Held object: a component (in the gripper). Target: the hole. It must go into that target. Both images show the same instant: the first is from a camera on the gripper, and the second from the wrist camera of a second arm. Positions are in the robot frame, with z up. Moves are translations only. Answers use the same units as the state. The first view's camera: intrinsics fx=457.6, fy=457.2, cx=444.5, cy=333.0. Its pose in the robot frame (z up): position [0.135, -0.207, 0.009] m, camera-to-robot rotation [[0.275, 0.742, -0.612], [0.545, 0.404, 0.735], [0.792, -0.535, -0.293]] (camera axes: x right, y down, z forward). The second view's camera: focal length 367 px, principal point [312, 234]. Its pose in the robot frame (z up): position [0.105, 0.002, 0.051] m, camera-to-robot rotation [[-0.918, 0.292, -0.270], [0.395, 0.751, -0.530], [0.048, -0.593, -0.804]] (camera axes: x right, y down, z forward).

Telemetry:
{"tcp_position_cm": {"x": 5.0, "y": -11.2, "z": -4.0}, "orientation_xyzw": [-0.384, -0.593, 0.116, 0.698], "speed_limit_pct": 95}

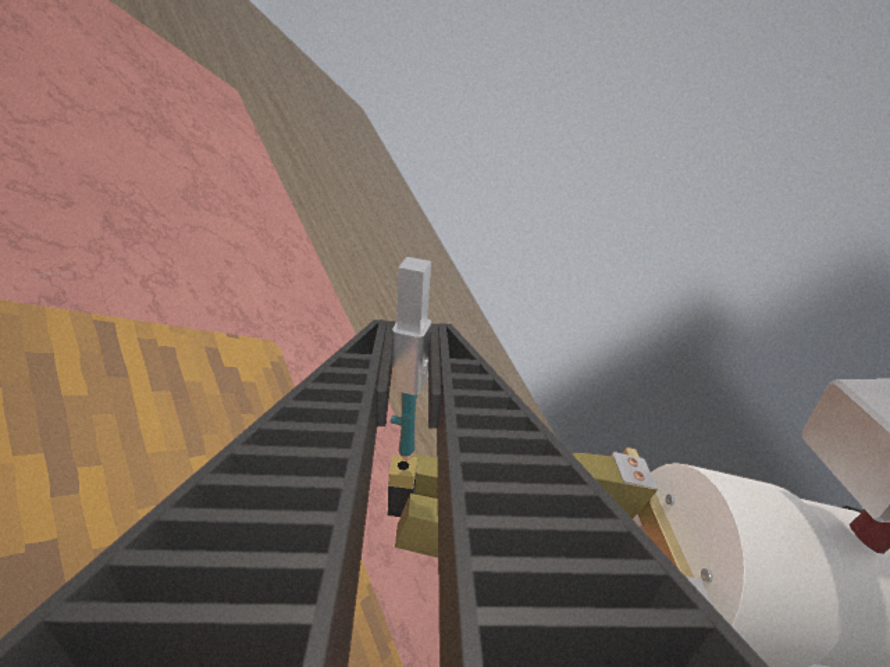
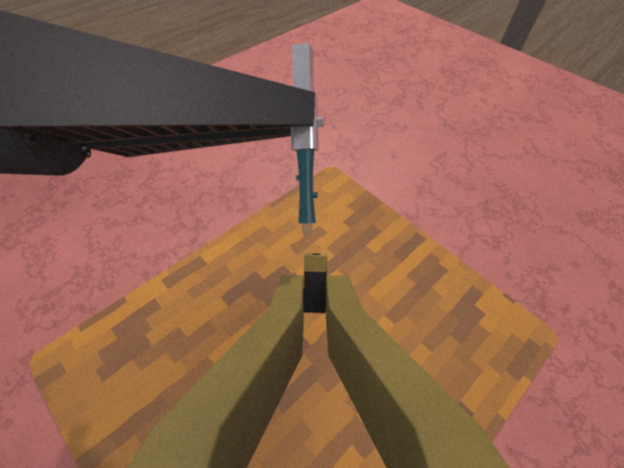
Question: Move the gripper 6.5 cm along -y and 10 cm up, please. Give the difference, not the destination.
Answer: {"x": 0.0, "y": -6.5, "z": 10.0}
